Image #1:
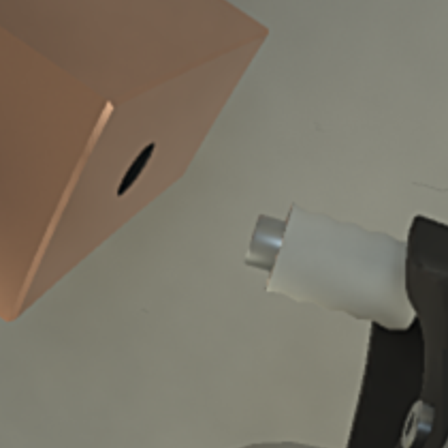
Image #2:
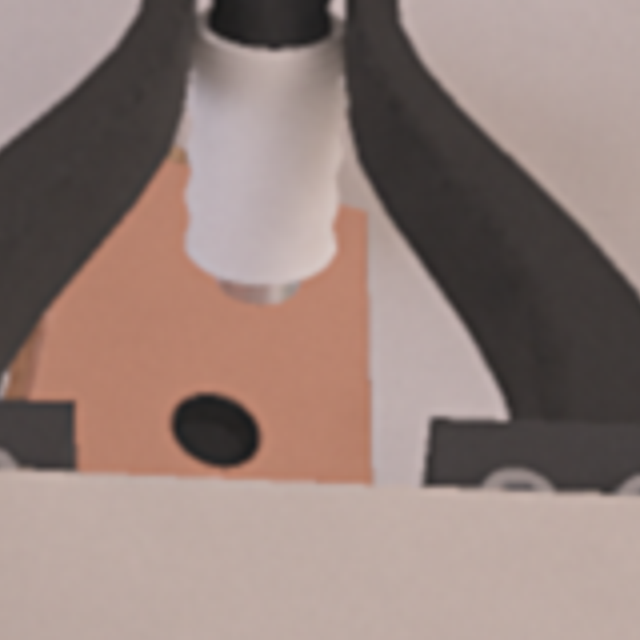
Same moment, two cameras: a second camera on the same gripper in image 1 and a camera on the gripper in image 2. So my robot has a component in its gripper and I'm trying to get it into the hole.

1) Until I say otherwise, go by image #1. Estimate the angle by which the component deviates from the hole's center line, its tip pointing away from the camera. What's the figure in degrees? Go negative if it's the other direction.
-2
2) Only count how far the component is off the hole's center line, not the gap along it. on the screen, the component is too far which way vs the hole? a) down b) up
b
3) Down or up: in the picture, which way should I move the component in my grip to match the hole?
down
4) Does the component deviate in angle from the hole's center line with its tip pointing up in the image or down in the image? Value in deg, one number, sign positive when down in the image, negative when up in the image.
+17
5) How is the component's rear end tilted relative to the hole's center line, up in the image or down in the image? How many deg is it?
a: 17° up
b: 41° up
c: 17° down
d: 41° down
a
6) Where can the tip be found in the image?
[251, 238]
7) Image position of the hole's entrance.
[135, 169]
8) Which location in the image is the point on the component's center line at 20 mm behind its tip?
[353, 270]
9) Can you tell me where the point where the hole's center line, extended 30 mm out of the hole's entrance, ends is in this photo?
[265, 258]
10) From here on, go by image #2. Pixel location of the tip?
[258, 281]
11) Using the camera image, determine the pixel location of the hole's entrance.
[216, 429]
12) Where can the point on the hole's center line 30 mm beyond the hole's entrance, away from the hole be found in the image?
[284, 259]
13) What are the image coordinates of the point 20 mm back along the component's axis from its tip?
[265, 128]
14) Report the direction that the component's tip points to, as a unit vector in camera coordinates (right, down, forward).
[-0.04, 0.91, 0.42]
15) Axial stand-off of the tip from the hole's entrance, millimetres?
25.8 mm
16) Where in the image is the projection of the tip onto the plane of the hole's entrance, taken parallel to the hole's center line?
[202, 426]
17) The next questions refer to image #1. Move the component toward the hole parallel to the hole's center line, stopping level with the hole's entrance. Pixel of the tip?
[140, 161]
